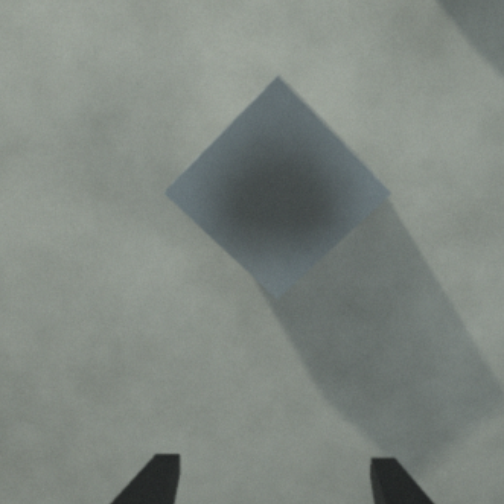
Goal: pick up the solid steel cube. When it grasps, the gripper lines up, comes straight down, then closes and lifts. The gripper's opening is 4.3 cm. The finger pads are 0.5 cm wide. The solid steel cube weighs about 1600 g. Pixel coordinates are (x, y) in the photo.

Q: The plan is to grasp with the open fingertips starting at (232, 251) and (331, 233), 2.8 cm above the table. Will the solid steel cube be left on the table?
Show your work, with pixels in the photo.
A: Way in: a finger hits the solid steel cube at (336, 244).
Answer: Yes
